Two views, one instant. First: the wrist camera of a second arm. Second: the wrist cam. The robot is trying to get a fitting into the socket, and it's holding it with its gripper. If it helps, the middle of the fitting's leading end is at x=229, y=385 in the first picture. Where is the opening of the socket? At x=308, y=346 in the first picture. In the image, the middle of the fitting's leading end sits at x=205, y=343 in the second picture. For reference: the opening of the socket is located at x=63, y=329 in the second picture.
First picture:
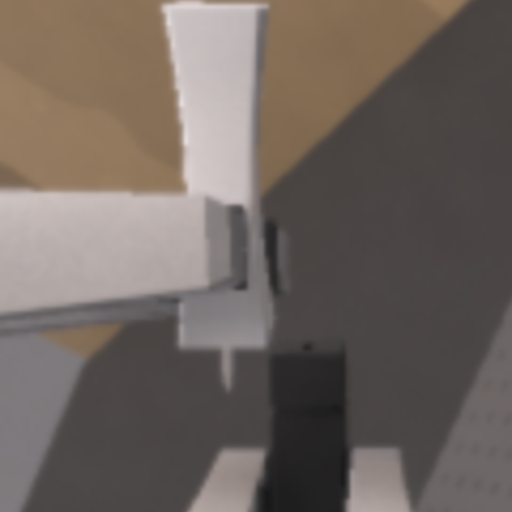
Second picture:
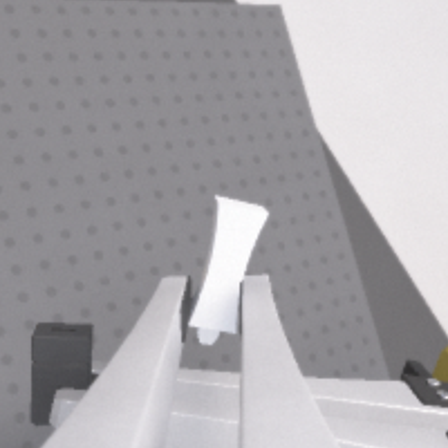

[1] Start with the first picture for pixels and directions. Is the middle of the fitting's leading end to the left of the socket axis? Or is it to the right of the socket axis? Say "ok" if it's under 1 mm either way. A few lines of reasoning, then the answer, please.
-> Tip at x=229, y=385, socket at x=308, y=346
Gap along the axis ≈ 0.4 mm
Pushed straight in, it lands at x=229, y=388
Its miss has a component of 78.9 px to the left
Scale that way ≈ 9.16 px/mm
Offset = 78.9 / 9.16 = 8.6 mm
=> left

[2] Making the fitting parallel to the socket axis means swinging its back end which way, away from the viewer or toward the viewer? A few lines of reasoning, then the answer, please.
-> If it were straight, the fitting would be seen about 81° from end-on
It's seen about 73° from end-on
Its back end leans 81 - 73 = 8° toward the viewer, so its tip points away from the viewer
=> away

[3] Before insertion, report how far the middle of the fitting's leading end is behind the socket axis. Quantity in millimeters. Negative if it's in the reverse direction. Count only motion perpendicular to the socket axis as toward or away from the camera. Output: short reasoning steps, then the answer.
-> The first picture: tip at x=229, y=385, socket at x=308, y=346
The second picture: tip at x=205, y=343, socket at x=63, y=329
Let g be the gap along the axis, d the offset away from the first picture's camera, and s the offset to the right in the first picture
s ≈ -8.6 mm
In the first picture it looks -3.6 mm out along the axis: 0.99 g + 0.12 d = -3.6
In the second picture it looks 32.5 mm across the axis (right is positive): -1.0 d + 0.01 s = 32.5
Solving: g = 0.3 mm, d = -32.6 mm
=> -32.6

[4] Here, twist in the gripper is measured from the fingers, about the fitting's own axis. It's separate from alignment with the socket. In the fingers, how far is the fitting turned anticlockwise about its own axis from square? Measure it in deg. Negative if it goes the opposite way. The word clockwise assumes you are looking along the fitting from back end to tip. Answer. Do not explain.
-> 10

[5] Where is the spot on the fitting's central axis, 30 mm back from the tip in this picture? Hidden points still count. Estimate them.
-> x=221, y=60

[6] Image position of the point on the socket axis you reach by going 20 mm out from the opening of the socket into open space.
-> x=304, y=178

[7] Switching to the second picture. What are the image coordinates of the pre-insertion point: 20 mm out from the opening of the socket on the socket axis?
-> x=66, y=249

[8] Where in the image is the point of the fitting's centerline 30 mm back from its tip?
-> x=236, y=223

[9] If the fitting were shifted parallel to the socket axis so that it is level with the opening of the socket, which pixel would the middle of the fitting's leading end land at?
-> x=205, y=344
